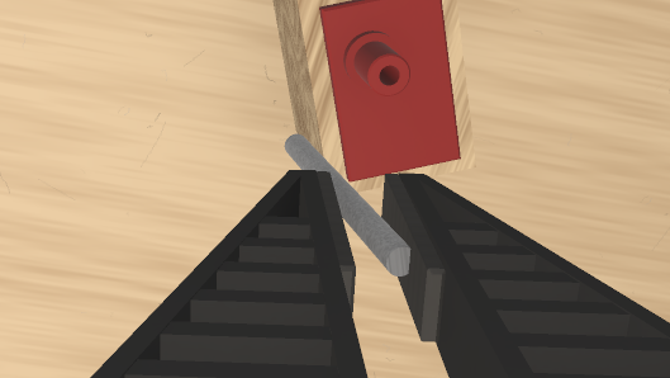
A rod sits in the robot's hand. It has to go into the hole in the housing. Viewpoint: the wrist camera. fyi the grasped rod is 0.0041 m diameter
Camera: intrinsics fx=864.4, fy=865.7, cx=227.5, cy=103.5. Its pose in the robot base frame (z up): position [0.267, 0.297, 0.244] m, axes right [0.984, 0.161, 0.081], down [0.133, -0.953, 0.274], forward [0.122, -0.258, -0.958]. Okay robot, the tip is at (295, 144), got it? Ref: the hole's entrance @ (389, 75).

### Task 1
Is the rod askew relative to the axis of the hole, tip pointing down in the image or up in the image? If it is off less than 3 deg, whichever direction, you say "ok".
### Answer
ok
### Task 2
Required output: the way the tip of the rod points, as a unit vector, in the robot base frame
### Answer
[-0.14, -0.01, -0.99]
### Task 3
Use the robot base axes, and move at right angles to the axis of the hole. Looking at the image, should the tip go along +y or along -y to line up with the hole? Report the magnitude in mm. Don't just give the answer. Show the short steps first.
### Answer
Move right ≈ 27.8 mm, along [0.99, 0.16, 0.00]
Move down in the image ≈ -1.5 mm, along [0.16, -0.99, 0.00]
y: 27.8 × 0.16 + -1.5 × -0.99 = 5.9 mm
Final answer: +y, 5.9 mm
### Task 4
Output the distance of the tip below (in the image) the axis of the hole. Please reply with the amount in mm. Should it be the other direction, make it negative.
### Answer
1.5
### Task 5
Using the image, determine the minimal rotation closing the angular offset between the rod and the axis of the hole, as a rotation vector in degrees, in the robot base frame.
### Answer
[1, -8, 0]
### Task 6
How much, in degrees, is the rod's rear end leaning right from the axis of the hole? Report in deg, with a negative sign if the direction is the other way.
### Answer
8
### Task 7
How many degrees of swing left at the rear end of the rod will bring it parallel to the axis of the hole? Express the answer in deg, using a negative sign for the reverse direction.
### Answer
8
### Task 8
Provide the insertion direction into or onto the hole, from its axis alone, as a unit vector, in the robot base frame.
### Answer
[0.00, 0.00, -1.00]
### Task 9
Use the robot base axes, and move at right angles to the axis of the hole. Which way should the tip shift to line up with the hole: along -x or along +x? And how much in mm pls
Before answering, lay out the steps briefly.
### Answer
Move right ≈ 27.8 mm, along [0.99, 0.16, 0.00]
Move down in the image ≈ -1.5 mm, along [0.16, -0.99, 0.00]
x: 27.8 × 0.99 + -1.5 × 0.16 = 27.3 mm
Final answer: +x, 27.3 mm
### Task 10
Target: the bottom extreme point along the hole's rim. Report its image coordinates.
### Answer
(389, 85)
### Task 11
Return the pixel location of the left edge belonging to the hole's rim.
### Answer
(379, 75)
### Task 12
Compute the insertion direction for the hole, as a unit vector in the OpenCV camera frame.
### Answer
[-0.08, -0.27, 0.96]
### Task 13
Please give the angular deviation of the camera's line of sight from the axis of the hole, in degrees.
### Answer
21 deg
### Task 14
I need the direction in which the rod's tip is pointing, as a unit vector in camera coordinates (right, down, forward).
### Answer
[-0.22, -0.28, 0.94]
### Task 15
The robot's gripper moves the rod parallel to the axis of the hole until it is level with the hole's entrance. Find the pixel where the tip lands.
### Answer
(266, 84)
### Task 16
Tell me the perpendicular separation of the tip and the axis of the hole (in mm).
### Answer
27.8 mm
